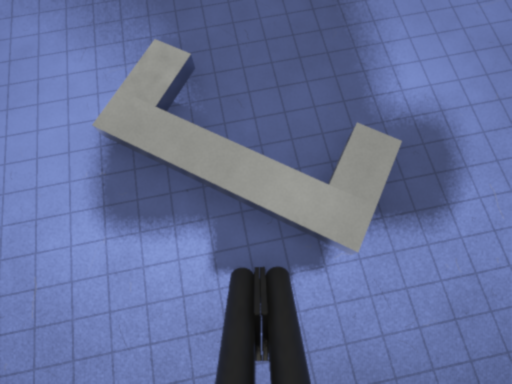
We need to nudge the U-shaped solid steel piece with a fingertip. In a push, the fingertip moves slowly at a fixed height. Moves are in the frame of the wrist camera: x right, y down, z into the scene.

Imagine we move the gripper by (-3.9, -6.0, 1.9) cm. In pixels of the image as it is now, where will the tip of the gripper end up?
(174, 145)

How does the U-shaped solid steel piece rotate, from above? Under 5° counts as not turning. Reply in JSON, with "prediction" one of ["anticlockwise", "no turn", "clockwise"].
{"prediction": "clockwise"}
